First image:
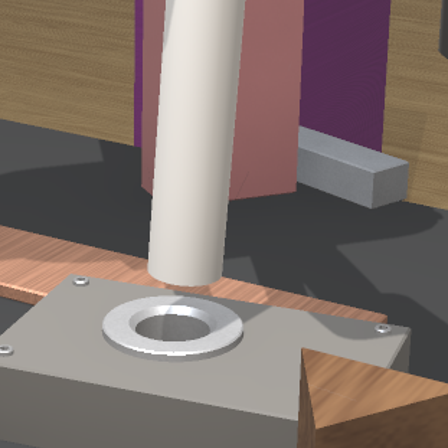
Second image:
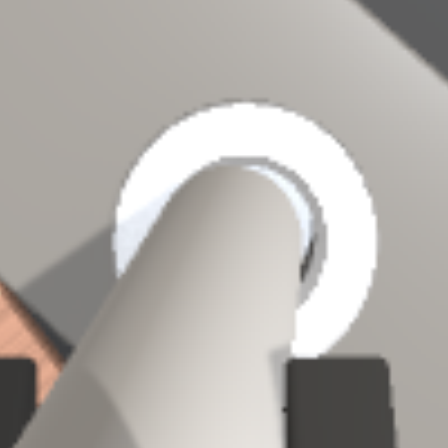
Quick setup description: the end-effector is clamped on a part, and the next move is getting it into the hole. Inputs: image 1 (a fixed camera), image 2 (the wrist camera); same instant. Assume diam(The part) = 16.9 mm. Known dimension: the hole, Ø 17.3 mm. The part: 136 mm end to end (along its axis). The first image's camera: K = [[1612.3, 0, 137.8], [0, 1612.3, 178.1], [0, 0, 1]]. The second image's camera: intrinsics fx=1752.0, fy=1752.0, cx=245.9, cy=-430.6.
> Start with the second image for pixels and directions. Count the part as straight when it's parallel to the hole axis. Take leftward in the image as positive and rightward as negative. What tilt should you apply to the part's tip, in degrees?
3°

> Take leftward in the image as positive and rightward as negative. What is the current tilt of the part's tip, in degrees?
-3°

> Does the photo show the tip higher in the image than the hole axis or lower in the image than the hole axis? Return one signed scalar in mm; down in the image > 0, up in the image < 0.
-2.3

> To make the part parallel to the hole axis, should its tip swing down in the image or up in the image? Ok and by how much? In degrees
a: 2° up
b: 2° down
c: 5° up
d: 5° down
a

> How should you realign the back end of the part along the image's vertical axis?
Tilt it down

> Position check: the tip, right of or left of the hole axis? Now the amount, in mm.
Left, 1.8 mm

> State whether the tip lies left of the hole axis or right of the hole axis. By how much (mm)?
Left, 1.8 mm
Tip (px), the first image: (184, 271)
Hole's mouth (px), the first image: (172, 323)
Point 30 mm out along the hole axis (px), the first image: (174, 200)
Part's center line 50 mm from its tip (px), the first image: (201, 58)
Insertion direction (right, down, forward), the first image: [-0.01, 0.95, 0.33]
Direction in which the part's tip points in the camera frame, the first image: [-0.06, 0.94, 0.33]
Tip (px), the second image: (229, 242)
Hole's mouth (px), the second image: (244, 240)
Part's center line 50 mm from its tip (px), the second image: (197, 339)
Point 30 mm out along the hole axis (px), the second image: (244, 296)
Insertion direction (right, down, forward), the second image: [0.00, 0.18, 0.98]
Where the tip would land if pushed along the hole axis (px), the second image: (230, 220)
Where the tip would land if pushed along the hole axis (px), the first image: (183, 326)

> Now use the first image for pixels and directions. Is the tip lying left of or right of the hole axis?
Right

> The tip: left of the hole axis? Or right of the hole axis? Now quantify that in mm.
Right, 2.5 mm
